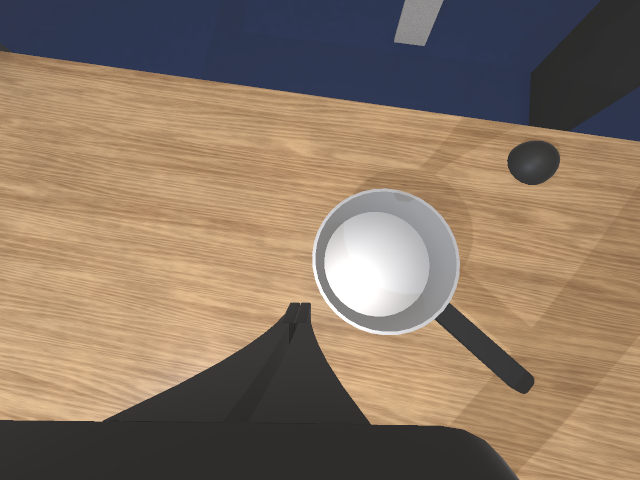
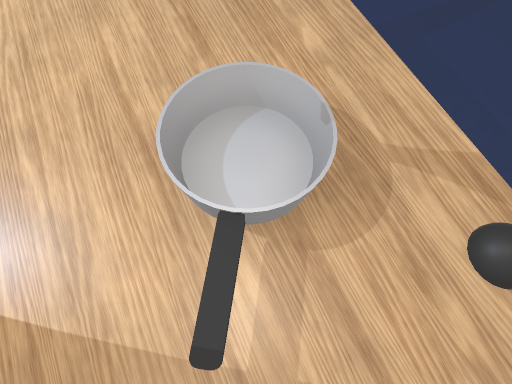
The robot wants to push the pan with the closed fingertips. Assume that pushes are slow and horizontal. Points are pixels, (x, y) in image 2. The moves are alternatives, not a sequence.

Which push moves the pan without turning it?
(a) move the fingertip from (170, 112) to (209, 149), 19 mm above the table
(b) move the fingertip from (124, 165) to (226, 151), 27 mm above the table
(b)

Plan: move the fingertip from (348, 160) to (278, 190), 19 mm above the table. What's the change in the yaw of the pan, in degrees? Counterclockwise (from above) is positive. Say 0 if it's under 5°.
-29

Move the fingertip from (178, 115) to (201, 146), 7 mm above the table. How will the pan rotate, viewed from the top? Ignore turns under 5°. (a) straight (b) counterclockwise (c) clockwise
b

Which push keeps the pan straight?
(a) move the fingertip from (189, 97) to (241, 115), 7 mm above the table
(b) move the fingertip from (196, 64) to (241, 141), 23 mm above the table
(b)

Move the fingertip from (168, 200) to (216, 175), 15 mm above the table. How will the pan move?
It slides along with almost no turn.

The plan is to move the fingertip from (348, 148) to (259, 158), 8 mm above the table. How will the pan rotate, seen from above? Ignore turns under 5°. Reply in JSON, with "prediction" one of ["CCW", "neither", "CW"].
{"prediction": "neither"}

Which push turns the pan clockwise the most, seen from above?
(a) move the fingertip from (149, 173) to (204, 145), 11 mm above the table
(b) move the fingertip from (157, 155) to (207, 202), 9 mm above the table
(a)
